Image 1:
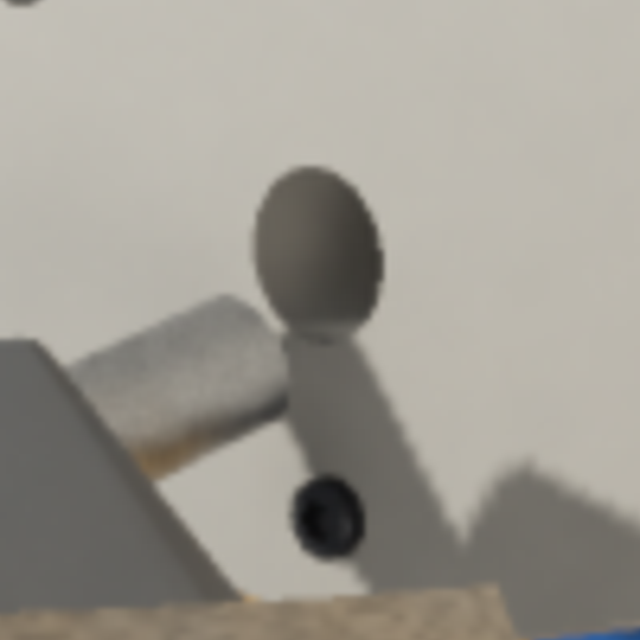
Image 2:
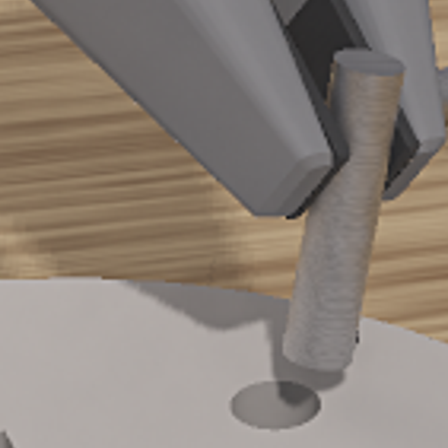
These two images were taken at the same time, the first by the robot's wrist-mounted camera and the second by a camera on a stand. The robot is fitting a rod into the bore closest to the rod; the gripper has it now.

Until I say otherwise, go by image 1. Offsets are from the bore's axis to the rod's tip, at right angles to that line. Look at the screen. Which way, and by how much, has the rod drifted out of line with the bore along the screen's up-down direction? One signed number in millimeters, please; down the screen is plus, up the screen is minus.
+6 mm
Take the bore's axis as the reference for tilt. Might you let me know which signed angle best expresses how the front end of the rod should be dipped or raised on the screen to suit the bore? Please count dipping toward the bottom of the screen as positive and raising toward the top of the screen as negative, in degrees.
+10°
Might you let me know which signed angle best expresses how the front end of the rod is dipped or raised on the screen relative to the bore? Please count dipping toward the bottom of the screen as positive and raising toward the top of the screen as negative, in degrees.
-10°
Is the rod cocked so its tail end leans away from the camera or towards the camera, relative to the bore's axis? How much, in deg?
7° away
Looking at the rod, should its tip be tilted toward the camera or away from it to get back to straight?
away
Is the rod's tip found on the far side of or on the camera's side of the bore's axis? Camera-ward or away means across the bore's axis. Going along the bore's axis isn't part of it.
Far side
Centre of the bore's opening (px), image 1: (316, 255)
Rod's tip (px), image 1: (241, 360)
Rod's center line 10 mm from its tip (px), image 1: (125, 417)
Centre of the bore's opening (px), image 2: (275, 405)
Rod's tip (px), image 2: (317, 355)
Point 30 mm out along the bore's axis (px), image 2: (273, 203)
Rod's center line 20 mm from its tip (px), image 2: (342, 213)
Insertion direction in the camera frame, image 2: [-0.03, 0.89, 0.46]
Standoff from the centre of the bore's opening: 5 mm
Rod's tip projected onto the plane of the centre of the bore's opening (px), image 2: (317, 386)
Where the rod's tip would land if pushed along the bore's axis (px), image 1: (292, 348)
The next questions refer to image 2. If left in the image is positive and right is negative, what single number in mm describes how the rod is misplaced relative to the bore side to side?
-5 mm
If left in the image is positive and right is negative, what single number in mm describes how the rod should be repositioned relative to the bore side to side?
+5 mm
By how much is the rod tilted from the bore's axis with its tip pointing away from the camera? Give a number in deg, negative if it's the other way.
-8
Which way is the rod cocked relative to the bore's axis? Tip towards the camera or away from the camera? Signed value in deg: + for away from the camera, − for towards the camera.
-8
